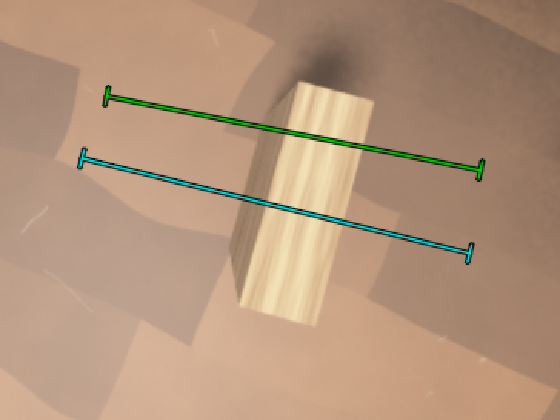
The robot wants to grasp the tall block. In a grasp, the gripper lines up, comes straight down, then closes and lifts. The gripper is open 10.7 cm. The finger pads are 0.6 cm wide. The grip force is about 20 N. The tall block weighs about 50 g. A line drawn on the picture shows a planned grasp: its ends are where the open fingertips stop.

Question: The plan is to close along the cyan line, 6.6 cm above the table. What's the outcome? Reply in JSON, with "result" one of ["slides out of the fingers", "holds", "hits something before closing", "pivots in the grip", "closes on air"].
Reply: {"result": "holds"}
